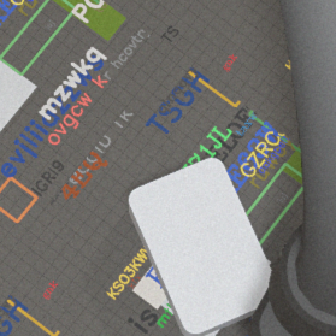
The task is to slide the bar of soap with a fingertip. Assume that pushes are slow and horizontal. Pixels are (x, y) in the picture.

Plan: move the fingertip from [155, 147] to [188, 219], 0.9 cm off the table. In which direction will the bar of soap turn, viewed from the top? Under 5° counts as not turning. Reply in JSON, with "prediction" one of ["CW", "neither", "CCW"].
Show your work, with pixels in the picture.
In the picture, it goes mostly down.
The center of mass is at [202, 249].
The push's line passes through the center of mass.
Pushing down, through the center of mass, slides it with almost no turn.
Answer: {"prediction": "neither"}
